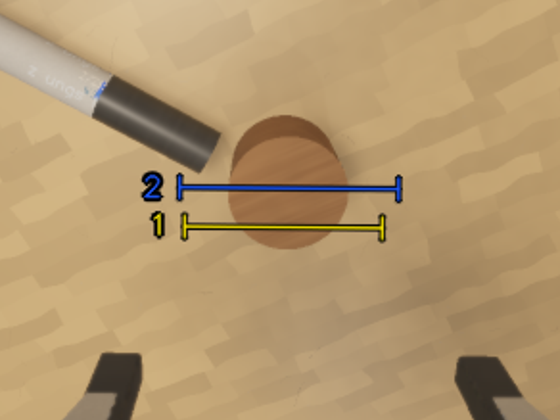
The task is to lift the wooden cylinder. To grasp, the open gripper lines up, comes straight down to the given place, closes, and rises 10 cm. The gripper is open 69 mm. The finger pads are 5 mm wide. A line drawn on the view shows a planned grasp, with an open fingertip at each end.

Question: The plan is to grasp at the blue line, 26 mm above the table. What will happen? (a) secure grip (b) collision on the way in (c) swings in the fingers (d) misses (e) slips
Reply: a
